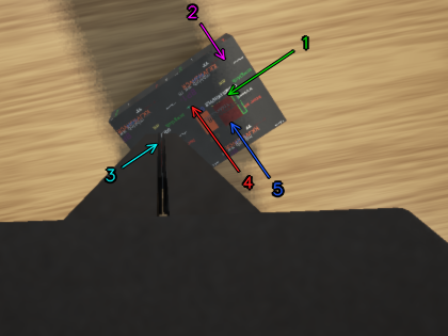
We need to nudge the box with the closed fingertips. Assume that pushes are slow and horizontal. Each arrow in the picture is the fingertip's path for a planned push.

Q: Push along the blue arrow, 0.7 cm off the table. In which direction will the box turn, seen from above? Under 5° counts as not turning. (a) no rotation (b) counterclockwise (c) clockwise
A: b

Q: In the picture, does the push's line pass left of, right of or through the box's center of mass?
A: Right of it
